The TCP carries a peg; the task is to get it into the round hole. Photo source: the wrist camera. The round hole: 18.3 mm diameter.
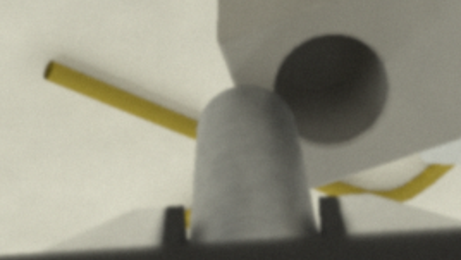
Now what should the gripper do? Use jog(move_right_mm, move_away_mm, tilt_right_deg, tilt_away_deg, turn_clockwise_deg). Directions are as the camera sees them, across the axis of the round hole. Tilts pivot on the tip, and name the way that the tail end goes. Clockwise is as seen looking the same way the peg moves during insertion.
jog(14.4, -3.4, 0, 0, 0)
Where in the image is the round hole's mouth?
(331, 91)
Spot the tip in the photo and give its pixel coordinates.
(246, 133)
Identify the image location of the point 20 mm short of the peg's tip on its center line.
(249, 181)
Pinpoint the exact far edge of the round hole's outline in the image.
(340, 144)
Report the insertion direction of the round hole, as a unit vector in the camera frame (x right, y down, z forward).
[0.04, -0.41, 0.91]
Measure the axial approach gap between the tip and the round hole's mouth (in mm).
2
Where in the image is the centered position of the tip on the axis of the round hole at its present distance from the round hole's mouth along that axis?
(332, 94)
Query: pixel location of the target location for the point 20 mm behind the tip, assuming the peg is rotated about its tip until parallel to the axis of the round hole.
(249, 181)
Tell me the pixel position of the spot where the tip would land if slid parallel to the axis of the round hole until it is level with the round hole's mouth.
(246, 129)
